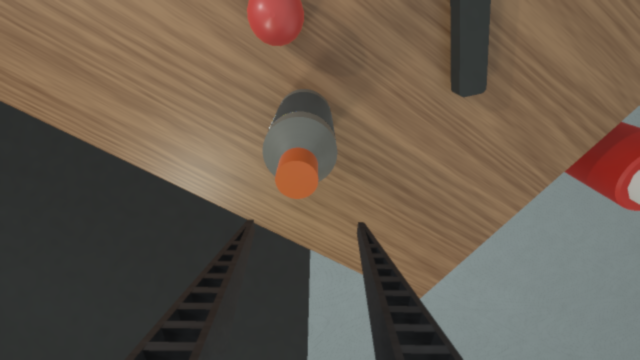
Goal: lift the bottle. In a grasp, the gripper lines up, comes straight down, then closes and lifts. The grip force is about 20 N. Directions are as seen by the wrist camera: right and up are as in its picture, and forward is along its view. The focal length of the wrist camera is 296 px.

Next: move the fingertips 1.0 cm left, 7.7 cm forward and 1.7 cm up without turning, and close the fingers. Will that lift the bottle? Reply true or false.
false

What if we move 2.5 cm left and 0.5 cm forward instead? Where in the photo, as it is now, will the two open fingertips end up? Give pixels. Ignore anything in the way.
(207, 223) and (307, 226)

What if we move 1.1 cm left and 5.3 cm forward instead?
(255, 213) and (330, 214)

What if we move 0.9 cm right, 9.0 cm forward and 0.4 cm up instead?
(291, 202) and (354, 204)

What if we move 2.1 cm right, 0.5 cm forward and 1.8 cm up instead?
(299, 188) and (398, 190)

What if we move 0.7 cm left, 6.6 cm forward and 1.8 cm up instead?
(264, 185) and (335, 187)

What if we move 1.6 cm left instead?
(220, 225) and (323, 227)

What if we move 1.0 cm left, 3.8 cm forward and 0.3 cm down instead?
(251, 220) and (332, 222)

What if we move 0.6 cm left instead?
(242, 225) and (345, 227)
